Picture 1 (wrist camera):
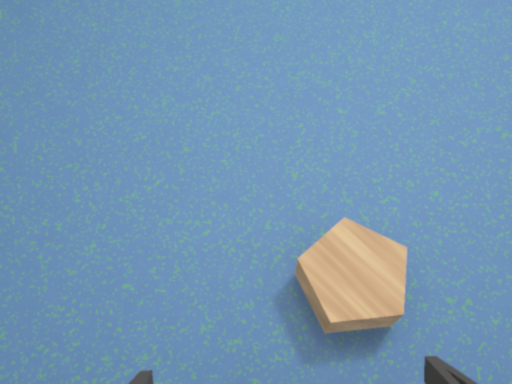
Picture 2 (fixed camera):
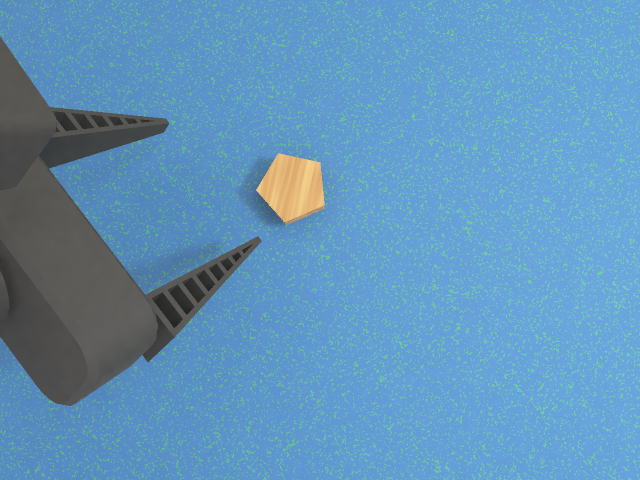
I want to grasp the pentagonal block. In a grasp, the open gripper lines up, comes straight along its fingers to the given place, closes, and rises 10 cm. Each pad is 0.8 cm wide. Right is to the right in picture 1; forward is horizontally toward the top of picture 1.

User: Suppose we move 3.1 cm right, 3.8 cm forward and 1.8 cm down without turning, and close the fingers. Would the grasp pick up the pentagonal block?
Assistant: Yes.

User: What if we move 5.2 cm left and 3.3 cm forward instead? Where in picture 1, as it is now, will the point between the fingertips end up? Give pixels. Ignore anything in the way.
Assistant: [135, 274]

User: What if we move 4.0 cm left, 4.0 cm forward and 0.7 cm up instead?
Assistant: [168, 247]

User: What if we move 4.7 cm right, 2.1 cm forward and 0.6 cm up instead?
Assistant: [435, 302]

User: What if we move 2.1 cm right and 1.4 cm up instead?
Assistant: [367, 368]
